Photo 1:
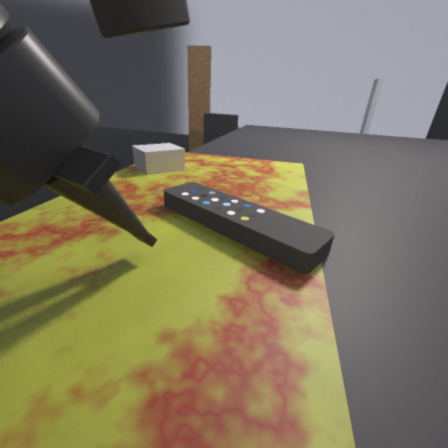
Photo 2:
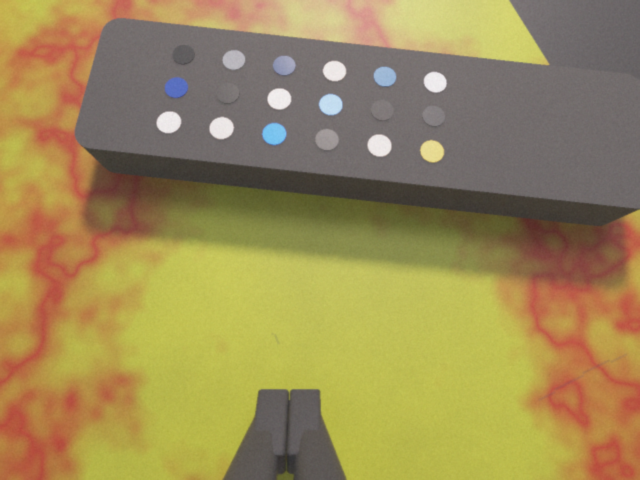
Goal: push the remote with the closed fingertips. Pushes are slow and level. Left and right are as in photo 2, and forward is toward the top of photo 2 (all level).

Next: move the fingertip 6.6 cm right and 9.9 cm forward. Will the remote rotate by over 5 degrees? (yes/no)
yes

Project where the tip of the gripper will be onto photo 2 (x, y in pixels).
(493, 83)

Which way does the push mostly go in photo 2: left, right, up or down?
up

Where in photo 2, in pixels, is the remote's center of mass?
(365, 124)

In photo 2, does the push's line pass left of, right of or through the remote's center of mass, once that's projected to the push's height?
Right of it

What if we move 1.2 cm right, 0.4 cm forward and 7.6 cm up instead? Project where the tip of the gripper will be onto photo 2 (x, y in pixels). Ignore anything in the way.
(377, 421)

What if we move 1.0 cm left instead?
(250, 398)

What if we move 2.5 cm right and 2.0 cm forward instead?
(379, 322)
